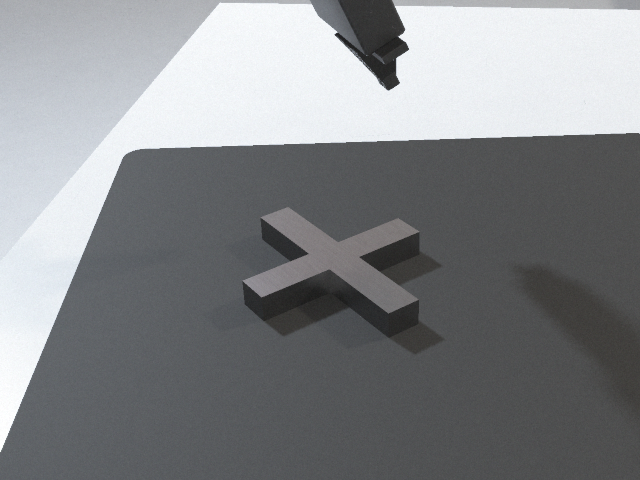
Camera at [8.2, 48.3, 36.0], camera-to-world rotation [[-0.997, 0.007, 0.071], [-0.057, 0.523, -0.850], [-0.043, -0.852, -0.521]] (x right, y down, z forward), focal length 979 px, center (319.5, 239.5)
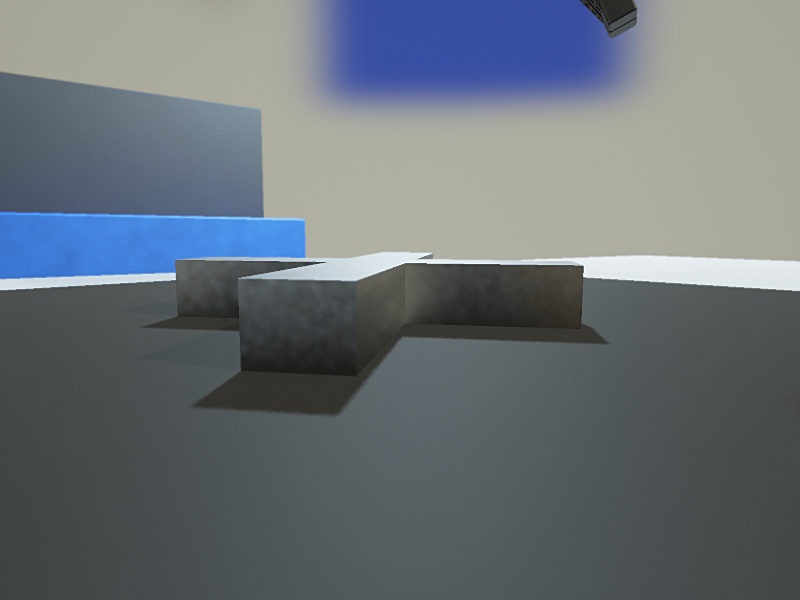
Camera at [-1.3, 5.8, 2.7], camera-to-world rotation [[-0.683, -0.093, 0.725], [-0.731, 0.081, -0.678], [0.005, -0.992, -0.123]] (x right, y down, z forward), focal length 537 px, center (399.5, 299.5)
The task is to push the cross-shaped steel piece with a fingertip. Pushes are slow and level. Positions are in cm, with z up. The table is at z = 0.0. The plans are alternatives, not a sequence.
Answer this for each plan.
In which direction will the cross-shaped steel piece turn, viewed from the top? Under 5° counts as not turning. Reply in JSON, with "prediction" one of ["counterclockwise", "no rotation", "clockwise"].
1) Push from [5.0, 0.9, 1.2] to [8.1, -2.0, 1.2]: {"prediction": "no rotation"}
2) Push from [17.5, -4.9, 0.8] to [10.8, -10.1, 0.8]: {"prediction": "clockwise"}
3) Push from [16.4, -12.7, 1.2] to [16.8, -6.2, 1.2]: {"prediction": "counterclockwise"}
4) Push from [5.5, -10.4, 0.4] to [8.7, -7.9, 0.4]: {"prediction": "no rotation"}
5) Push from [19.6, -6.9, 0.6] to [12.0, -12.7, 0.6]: {"prediction": "clockwise"}
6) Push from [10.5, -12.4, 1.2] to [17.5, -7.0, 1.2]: {"prediction": "counterclockwise"}
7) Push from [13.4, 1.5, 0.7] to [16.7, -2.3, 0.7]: {"prediction": "clockwise"}
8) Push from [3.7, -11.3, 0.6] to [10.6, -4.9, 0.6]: {"prediction": "clockwise"}
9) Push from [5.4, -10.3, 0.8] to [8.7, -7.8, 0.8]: {"prediction": "no rotation"}
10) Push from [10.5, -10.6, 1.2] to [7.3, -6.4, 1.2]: {"prediction": "clockwise"}
